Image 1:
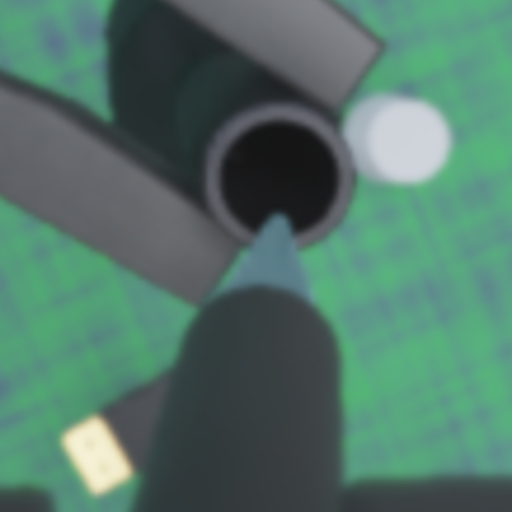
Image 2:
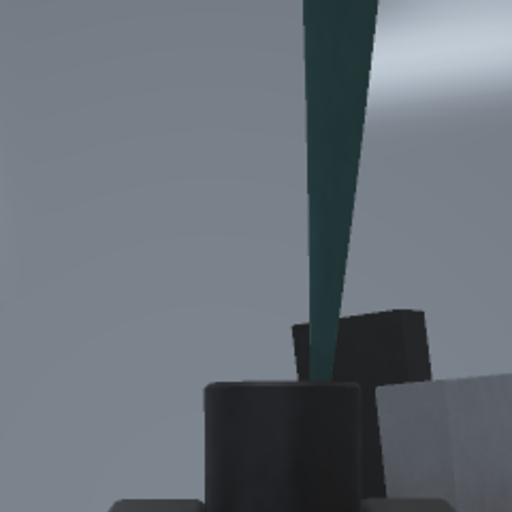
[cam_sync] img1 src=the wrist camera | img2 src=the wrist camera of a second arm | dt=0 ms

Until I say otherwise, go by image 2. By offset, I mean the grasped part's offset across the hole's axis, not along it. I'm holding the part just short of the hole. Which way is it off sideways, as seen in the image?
Right.
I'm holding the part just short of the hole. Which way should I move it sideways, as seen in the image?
Left.
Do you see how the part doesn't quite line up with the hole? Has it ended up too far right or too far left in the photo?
It's ended up too far right.
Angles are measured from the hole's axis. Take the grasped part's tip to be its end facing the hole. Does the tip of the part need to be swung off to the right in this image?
Yes.
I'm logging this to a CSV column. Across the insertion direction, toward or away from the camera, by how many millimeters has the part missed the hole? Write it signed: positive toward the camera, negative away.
-2.3
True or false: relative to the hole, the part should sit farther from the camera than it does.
False
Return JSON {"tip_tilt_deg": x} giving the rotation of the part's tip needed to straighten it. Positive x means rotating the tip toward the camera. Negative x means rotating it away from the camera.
{"tip_tilt_deg": 4}
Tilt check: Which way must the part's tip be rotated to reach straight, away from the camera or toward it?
The tip must be rotated 4° toward the camera.
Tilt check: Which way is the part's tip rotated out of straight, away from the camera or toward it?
The tip is rotated 4° away from the camera.
